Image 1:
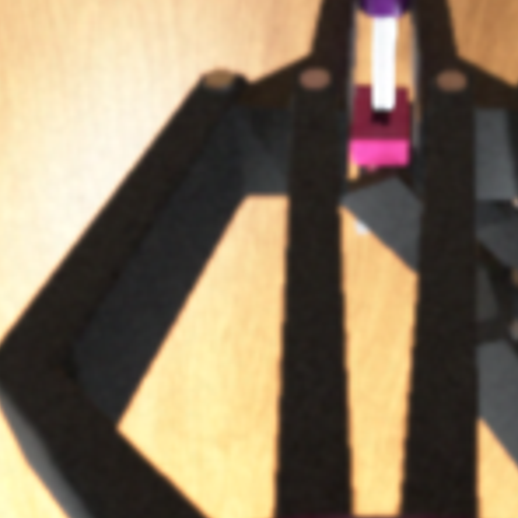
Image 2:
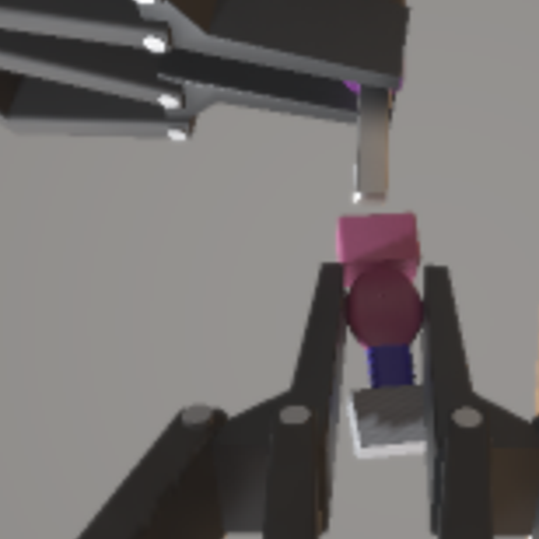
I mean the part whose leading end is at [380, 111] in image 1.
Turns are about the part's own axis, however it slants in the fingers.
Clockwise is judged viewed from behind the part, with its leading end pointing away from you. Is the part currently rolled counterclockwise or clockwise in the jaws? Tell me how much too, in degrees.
Clockwise, 5°
